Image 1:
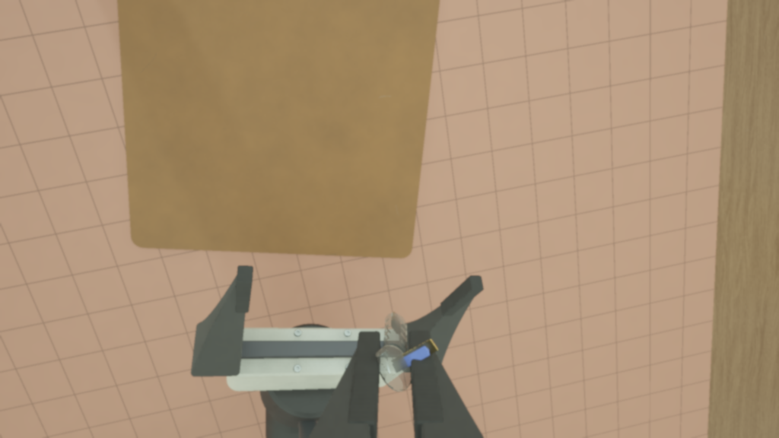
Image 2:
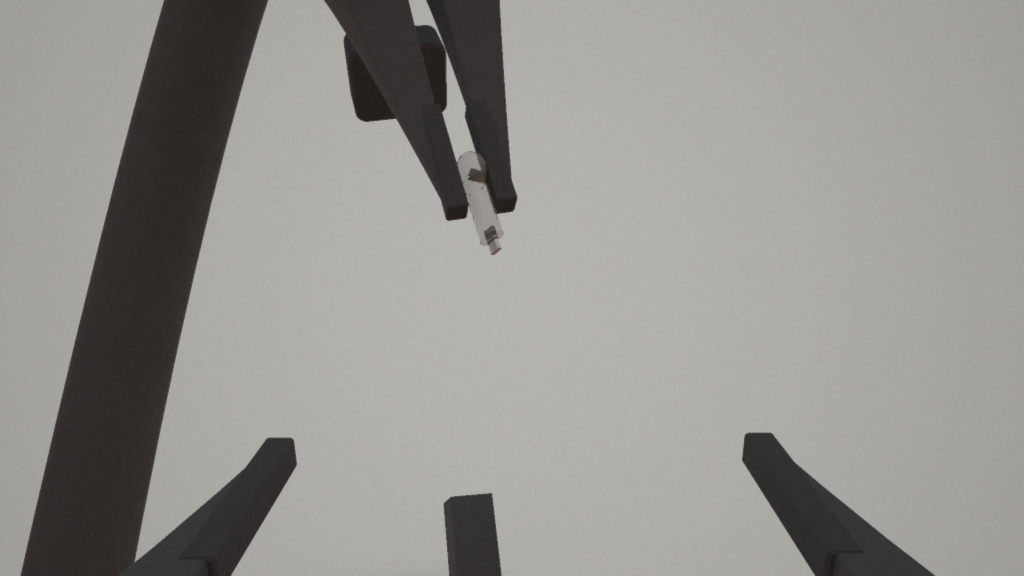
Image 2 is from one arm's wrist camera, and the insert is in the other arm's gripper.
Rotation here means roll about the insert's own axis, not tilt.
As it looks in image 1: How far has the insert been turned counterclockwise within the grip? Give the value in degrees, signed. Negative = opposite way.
+32
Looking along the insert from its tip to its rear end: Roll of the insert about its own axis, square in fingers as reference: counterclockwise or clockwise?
clockwise
